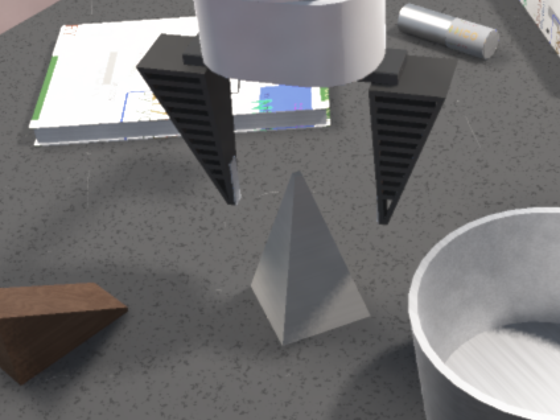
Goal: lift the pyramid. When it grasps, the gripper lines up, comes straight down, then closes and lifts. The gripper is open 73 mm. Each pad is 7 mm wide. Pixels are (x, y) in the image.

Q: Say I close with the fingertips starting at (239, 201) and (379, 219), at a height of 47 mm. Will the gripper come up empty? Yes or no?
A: Yes
